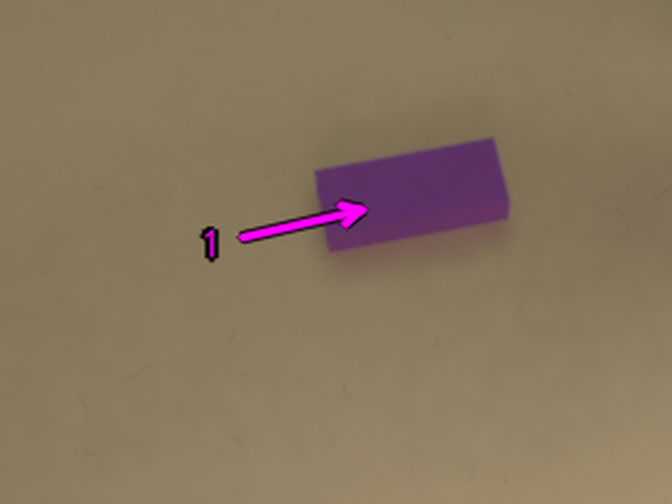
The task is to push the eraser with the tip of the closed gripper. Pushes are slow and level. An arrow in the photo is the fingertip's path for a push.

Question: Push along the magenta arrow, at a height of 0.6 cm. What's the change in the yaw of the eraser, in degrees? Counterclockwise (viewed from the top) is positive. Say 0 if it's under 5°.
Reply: 0
